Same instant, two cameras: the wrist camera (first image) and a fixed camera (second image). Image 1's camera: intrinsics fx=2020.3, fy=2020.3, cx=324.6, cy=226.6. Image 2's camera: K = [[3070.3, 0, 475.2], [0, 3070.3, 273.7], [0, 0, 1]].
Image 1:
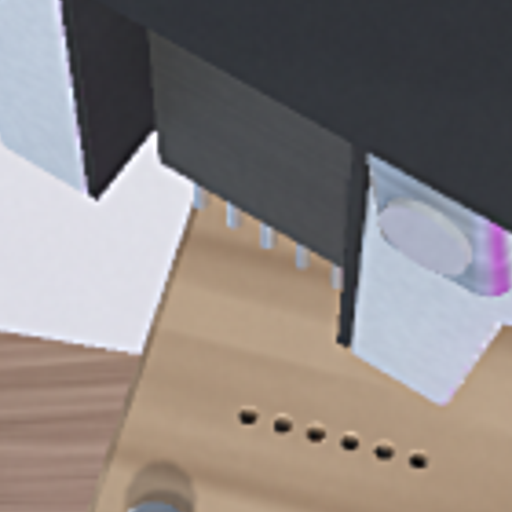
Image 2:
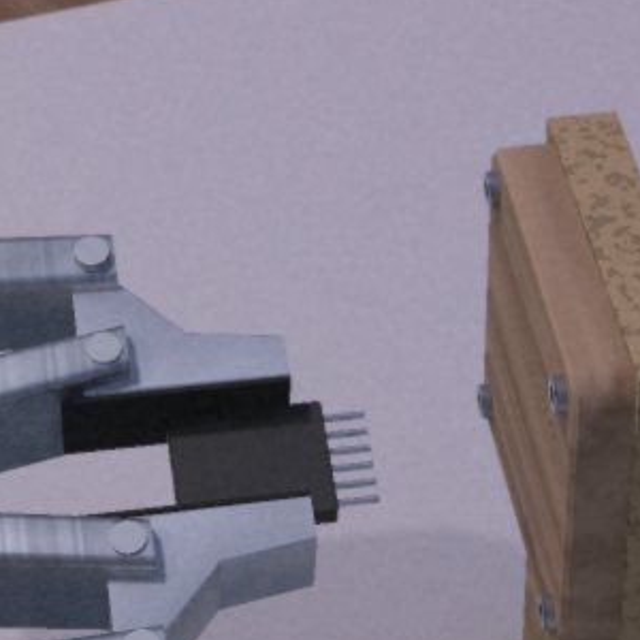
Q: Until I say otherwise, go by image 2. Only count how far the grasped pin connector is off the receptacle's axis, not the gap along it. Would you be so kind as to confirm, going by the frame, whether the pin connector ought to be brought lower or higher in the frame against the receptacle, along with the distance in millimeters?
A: Higher, 4 mm
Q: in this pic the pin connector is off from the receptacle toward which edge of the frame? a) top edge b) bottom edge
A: b
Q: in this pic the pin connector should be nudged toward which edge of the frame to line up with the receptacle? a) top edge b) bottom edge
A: a
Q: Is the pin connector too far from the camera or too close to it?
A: Too close to the camera, by 2 mm.
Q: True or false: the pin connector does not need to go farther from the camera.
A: False
